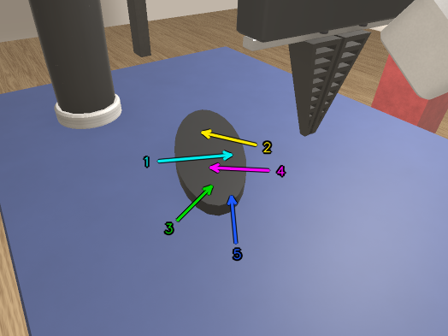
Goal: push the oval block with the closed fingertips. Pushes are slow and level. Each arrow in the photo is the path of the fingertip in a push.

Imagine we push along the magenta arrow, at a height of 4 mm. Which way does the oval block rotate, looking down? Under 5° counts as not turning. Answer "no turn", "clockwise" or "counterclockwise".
clockwise
